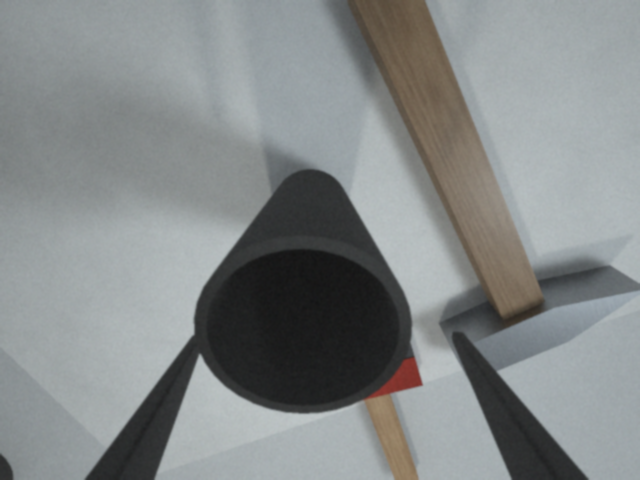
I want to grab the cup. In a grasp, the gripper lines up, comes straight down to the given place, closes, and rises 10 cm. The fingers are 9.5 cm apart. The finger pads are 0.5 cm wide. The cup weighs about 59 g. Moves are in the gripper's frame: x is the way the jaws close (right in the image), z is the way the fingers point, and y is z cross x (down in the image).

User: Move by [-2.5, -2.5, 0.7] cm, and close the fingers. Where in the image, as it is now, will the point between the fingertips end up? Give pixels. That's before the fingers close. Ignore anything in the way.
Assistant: [259, 271]

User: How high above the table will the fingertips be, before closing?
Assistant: 7.8 cm

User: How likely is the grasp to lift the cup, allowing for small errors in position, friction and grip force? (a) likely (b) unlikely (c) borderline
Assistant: c

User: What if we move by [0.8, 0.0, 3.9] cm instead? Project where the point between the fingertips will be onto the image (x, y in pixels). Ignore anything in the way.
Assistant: [342, 283]

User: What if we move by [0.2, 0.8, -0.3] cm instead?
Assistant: [334, 358]
